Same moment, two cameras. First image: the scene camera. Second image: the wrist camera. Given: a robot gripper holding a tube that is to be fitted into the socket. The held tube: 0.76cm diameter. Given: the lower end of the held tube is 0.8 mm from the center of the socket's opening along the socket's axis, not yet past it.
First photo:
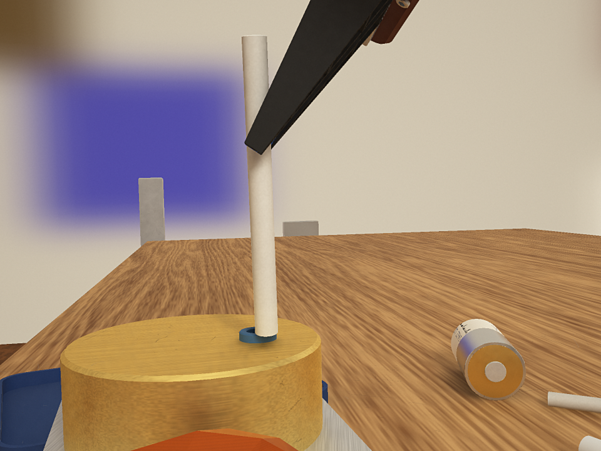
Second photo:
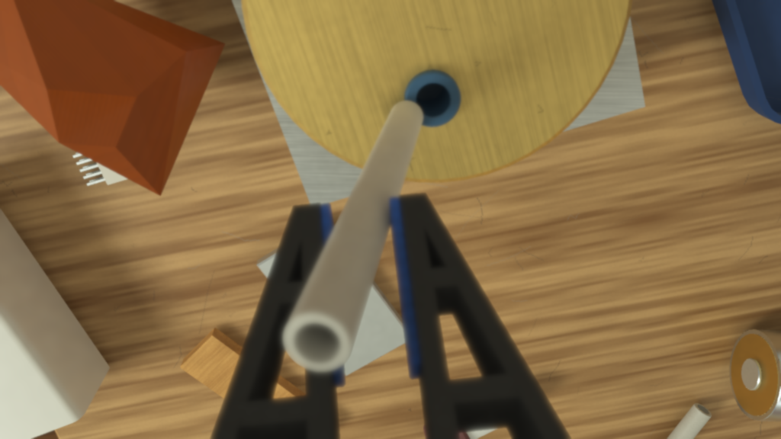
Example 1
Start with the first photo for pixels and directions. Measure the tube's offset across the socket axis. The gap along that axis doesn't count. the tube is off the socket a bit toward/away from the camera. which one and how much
toward, 6.4 mm
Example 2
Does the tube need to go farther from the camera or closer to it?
Farther from the camera, by 6.4 mm.
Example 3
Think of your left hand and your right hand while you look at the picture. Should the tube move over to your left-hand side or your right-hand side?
It should move over to the left-hand side.
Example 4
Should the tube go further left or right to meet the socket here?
left
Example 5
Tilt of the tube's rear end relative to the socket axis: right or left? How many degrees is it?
1 degree left
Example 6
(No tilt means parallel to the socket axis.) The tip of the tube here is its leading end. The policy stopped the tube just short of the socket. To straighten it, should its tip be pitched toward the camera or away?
Its tip should be pitched toward the camera.
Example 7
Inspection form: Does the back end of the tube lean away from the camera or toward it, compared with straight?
The back end leans 9° toward the camera.
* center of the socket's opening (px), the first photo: [257, 330]
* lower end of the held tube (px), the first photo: [266, 332]
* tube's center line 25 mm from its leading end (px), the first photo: [263, 259]
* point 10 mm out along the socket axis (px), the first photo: [257, 301]
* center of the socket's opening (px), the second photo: [433, 100]
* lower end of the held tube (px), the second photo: [406, 116]
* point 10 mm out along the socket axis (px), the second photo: [437, 111]
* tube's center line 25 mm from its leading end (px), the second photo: [393, 149]
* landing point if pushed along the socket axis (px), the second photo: [406, 116]
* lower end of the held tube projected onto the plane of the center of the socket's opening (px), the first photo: [266, 334]
